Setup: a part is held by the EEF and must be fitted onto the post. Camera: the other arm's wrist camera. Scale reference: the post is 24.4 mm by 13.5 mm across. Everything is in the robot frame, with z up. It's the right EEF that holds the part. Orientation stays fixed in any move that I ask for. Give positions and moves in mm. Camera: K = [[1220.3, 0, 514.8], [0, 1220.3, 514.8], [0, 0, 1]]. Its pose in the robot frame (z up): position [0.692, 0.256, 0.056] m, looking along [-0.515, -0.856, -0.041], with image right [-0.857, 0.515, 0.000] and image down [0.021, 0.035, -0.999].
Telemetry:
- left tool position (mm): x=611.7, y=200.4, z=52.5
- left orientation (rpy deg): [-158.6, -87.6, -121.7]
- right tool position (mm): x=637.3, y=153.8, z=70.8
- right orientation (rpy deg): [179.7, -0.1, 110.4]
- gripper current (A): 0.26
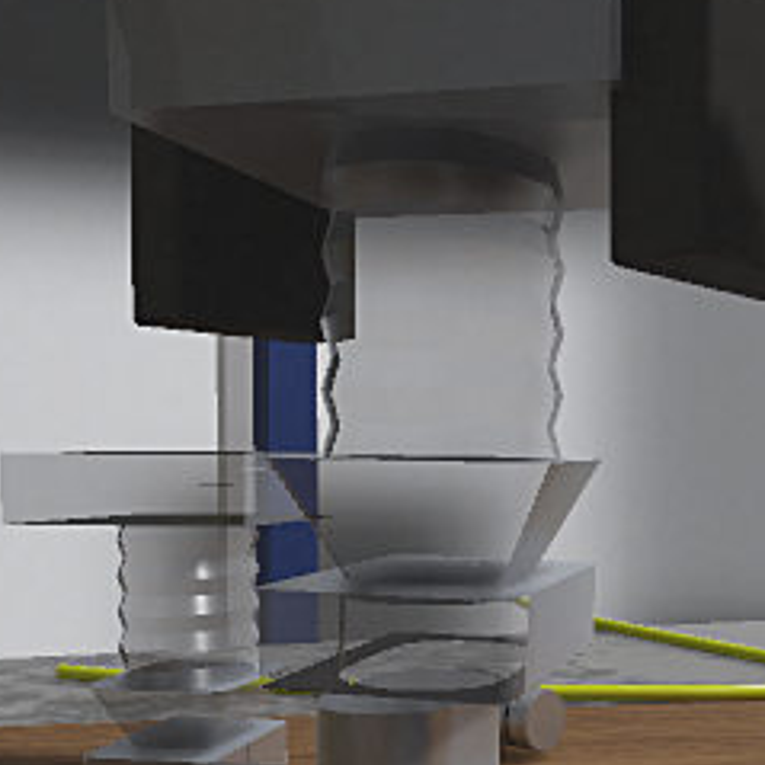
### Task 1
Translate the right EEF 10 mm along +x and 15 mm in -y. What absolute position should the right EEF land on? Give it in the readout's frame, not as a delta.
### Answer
x=647.3, y=138.8, z=70.8
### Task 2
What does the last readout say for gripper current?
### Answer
0.26 A
